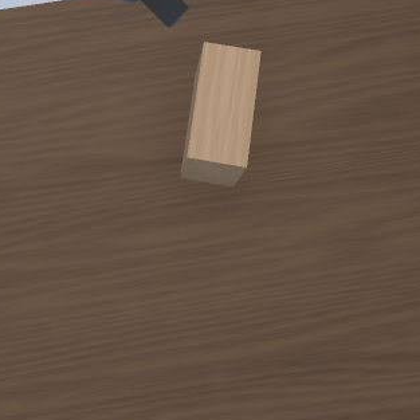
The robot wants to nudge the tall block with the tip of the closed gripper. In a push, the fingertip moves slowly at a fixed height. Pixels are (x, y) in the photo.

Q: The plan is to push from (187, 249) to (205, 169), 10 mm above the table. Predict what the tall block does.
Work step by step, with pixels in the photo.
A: In the photo, it goes mostly up.
The center of mass is at (219, 116). Projected to the push's height, it's at (215, 125).
The push's line passes through the center of mass.
Pushing up, through the center of mass, slides it with almost no turn.
Answer: It slides along with almost no turn.
